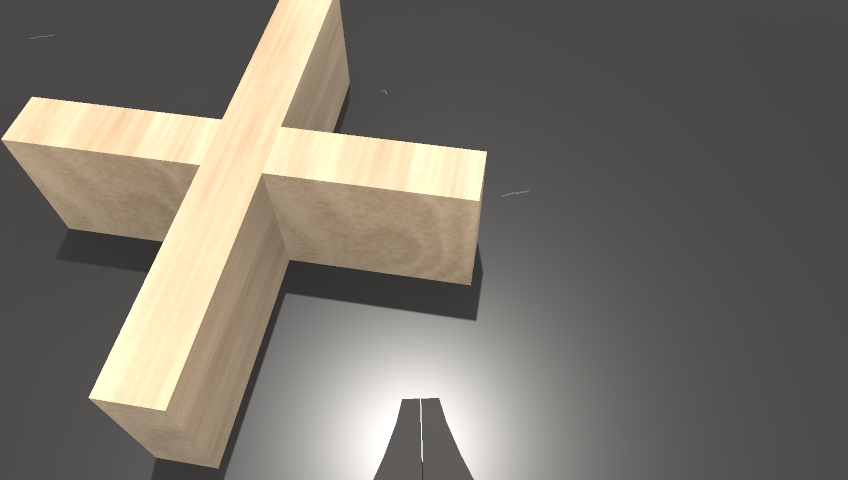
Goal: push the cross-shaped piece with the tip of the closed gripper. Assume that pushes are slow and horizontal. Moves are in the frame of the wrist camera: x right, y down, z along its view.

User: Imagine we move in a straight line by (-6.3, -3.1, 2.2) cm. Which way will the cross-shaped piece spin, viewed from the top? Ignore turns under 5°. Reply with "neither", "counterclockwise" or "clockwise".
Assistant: clockwise

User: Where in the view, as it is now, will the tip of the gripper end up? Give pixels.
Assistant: (153, 267)

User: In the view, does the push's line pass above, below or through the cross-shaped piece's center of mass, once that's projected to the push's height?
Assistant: Below it
